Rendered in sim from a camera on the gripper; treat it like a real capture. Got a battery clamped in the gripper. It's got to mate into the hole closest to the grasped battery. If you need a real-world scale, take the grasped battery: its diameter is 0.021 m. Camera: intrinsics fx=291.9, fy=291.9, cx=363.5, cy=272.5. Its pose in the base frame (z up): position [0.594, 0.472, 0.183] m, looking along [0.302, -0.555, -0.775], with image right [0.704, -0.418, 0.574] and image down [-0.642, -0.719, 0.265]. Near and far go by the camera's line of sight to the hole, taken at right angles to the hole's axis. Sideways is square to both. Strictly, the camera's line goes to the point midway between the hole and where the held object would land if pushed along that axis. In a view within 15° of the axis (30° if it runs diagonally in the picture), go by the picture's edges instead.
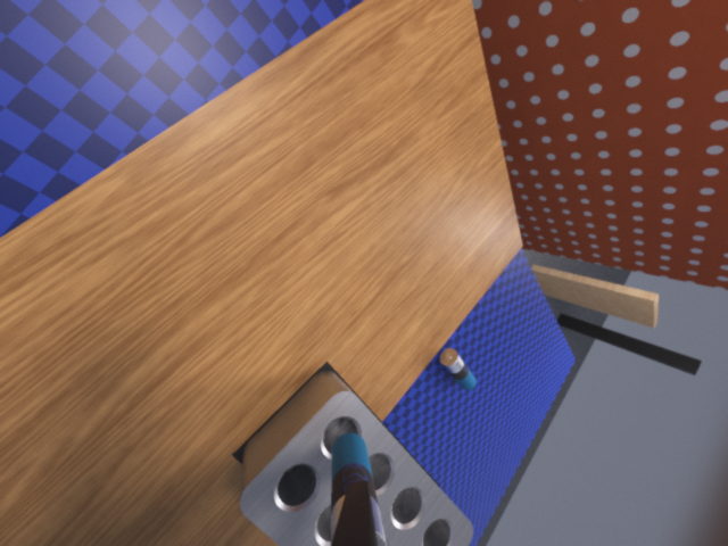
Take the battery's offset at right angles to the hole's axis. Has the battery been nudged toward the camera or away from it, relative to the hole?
Away from it

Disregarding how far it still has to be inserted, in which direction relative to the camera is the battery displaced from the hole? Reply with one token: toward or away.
away

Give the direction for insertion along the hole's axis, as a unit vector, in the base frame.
[0.00, -0.41, -0.91]

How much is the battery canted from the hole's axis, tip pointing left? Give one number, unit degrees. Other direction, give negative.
-13.1

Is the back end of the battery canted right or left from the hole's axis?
left

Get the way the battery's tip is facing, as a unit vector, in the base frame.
[0.20, -0.54, -0.82]

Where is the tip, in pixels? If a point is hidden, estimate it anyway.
(349, 450)

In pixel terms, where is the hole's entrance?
(341, 438)

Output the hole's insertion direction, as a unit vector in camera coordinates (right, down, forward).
[-0.35, 0.05, 0.93]

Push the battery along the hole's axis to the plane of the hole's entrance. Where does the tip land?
(343, 439)

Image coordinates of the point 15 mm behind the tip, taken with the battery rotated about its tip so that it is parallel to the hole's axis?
(357, 464)
